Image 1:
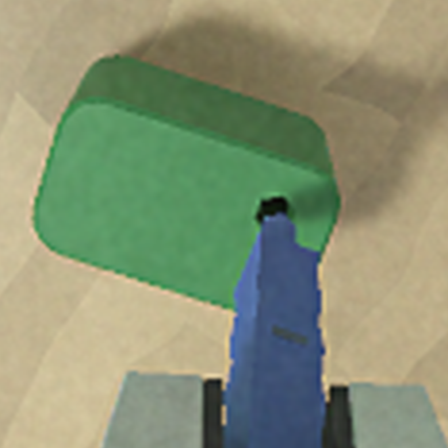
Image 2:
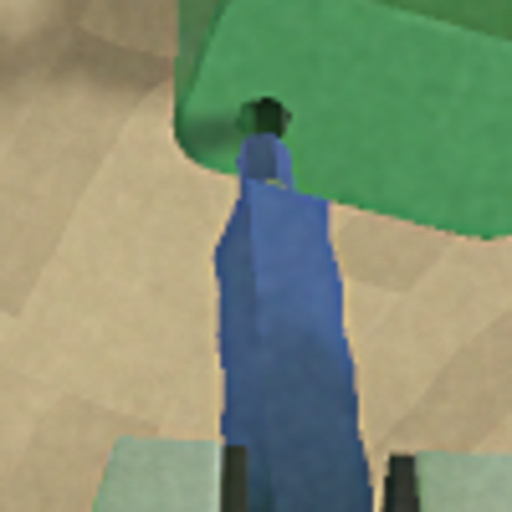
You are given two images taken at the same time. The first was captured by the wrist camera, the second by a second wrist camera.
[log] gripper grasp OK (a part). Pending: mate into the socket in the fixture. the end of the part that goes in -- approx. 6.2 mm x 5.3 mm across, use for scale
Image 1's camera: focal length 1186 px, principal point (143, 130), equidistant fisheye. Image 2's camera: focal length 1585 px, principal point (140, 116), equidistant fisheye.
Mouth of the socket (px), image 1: (275, 215)
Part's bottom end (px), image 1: (277, 230)
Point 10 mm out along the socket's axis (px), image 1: (277, 237)
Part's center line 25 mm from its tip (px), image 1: (275, 306)
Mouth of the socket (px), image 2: (263, 120)
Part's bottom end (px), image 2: (262, 153)
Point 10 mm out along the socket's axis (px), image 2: (265, 172)
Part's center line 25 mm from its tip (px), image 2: (276, 288)
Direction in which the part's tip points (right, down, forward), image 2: [0.01, -0.52, 0.85]
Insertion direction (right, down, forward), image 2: [0.04, -0.58, 0.81]
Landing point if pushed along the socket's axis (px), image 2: (261, 119)
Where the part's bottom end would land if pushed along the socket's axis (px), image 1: (276, 215)

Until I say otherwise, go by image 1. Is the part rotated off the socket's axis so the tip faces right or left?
Right

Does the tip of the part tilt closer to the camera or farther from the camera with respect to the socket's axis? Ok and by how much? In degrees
4° closer

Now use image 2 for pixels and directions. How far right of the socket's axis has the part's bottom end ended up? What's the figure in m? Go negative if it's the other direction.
0.000
